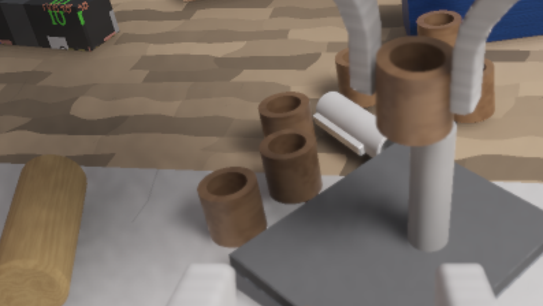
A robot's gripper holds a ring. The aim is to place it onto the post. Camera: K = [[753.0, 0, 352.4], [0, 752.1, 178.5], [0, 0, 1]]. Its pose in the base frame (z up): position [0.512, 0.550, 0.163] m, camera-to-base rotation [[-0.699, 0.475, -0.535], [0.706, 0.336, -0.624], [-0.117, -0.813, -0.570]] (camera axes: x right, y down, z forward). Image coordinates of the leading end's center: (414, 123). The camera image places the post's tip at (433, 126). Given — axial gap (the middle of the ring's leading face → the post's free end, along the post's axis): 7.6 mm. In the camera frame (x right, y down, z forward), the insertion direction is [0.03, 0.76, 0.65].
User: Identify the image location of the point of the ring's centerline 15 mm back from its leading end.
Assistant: (416, 75)
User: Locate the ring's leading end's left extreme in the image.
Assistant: (375, 121)
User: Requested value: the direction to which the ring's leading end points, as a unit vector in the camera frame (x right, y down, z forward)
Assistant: [0.01, 0.76, 0.65]
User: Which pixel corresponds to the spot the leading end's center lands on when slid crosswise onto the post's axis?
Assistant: (435, 103)
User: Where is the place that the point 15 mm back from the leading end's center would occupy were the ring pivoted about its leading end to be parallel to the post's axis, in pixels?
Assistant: (415, 74)
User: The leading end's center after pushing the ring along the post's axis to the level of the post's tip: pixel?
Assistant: (413, 145)
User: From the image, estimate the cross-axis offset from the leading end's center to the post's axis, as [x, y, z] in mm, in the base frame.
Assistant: [-10.5, -1.6, 0.2]
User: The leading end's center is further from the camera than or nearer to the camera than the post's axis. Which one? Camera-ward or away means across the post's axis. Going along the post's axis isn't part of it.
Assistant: Nearer
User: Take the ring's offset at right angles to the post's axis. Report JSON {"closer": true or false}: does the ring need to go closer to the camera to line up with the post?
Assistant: {"closer": false}
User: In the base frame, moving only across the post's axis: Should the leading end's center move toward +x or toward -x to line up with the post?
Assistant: -x
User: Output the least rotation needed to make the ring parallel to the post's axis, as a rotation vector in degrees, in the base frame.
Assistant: [1, 0, 0]
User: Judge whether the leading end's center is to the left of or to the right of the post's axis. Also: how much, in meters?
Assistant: 0.005 m left
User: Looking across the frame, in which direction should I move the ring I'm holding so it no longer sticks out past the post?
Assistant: To the right.
